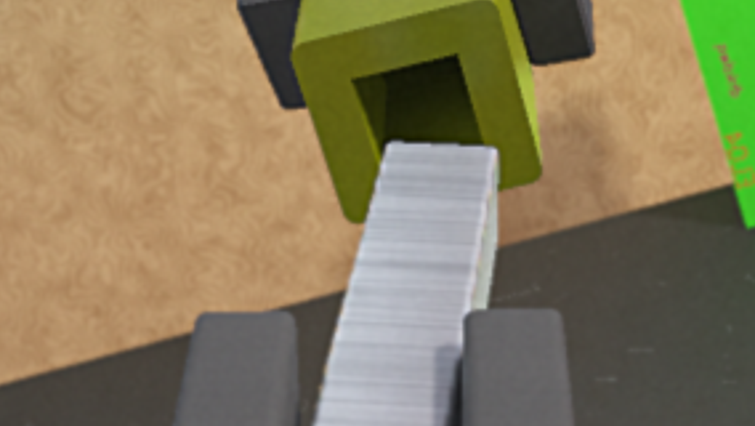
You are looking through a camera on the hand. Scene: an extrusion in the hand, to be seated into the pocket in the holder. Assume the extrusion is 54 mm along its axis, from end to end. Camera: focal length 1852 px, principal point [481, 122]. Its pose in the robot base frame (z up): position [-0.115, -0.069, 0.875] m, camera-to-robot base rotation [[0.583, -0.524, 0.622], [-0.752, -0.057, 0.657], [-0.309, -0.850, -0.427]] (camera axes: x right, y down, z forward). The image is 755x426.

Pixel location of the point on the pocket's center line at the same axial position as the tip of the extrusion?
[416, 197]
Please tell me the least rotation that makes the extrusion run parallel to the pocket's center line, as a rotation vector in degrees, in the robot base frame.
[-1, 1, 7]
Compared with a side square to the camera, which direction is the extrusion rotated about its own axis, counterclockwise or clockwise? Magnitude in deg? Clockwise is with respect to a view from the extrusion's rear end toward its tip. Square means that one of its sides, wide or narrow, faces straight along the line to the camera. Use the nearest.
11° counterclockwise
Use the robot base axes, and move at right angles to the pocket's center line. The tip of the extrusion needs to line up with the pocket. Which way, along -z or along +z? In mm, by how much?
0.4 mm +z
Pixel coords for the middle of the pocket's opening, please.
[418, 114]
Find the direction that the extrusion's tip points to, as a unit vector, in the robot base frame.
[0.85, 0.53, 0.02]
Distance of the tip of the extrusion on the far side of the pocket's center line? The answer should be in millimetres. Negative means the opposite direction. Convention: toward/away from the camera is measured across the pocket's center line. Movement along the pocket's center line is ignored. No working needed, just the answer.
-0.4
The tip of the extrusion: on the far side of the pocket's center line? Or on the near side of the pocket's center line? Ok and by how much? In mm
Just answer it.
0.4 mm to the near side
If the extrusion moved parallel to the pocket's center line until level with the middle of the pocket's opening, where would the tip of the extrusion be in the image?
[442, 111]
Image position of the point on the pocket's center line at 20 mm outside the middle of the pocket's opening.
[415, 213]
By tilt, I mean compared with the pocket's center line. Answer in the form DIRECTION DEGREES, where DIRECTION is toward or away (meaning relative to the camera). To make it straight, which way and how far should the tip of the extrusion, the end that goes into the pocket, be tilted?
away 4
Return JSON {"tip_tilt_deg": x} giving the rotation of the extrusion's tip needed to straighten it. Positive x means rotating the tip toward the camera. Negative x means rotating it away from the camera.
{"tip_tilt_deg": -4}
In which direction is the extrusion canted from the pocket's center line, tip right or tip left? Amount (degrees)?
6° right
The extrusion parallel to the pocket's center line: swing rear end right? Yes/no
yes
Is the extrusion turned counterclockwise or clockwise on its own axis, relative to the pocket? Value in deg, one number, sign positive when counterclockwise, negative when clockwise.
-15
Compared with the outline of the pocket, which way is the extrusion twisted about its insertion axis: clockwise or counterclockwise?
It's twisted clockwise.
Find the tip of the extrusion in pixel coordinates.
[441, 193]
